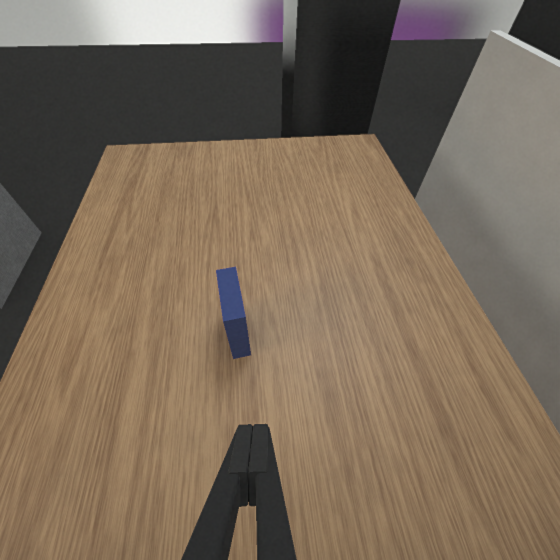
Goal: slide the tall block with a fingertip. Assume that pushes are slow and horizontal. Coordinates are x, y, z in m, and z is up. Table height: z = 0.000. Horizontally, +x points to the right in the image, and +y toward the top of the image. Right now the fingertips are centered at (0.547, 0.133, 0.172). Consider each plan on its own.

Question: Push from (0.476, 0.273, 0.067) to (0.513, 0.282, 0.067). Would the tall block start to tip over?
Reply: Yes

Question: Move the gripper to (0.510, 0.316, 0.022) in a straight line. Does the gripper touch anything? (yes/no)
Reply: yes

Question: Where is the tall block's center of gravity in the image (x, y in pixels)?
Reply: (234, 314)
